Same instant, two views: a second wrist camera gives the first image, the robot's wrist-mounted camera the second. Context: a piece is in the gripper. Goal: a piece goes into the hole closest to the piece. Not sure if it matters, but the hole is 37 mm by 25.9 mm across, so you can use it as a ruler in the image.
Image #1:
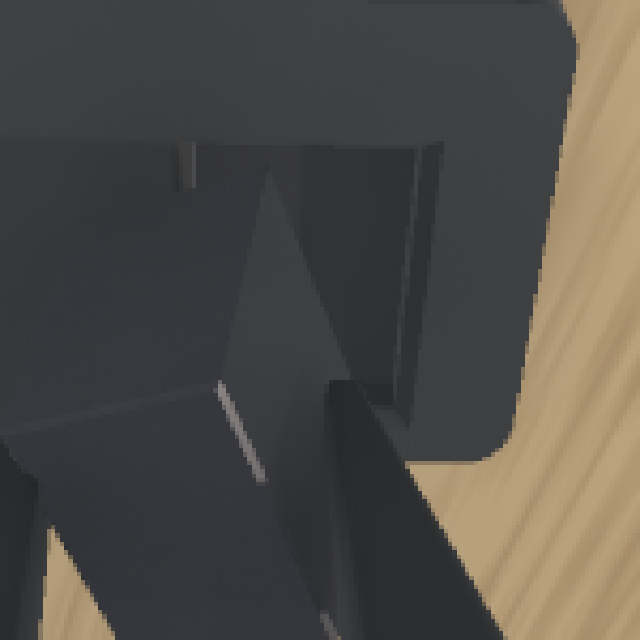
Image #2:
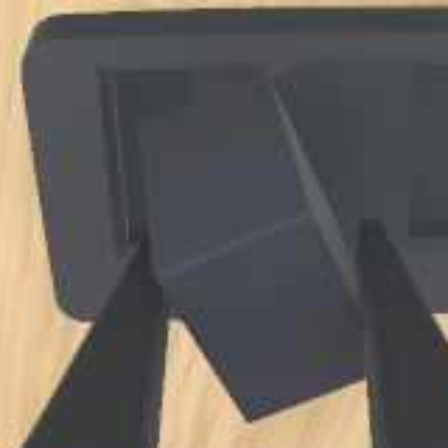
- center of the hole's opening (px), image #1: [299, 293]
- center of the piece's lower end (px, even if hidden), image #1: [225, 311]
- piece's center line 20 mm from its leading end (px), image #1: [201, 416]
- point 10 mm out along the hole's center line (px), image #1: [300, 342]
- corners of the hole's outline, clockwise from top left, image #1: [190, 152], [424, 156], [395, 417], [190, 412]
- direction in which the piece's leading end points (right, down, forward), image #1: [0.16, -0.62, 0.77]
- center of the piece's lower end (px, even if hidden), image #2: [241, 173]
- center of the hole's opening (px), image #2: [191, 166]
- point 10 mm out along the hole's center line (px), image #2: [190, 199]
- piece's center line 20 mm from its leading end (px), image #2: [257, 244]
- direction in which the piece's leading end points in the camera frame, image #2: [-0.14, -0.62, 0.78]
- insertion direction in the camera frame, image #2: [-0.03, -0.62, 0.78]
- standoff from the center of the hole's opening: 3 mm
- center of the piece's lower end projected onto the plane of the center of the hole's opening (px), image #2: [240, 162]
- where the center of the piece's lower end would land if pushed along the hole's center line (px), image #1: [226, 295]

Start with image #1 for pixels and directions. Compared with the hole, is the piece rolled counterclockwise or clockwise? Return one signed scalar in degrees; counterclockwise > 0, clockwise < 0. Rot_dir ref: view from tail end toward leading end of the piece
22

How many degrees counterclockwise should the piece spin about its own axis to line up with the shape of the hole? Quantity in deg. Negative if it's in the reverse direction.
-22

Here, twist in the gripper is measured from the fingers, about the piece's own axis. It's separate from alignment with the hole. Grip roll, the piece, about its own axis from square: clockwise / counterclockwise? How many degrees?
22 deg counterclockwise

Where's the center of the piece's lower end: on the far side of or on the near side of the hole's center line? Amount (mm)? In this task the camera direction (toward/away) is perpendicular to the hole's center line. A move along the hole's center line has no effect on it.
0 mm

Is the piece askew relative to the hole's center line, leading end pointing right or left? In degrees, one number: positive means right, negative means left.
6

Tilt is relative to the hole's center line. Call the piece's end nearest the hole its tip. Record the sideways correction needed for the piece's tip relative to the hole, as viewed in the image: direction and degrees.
Left, 6°
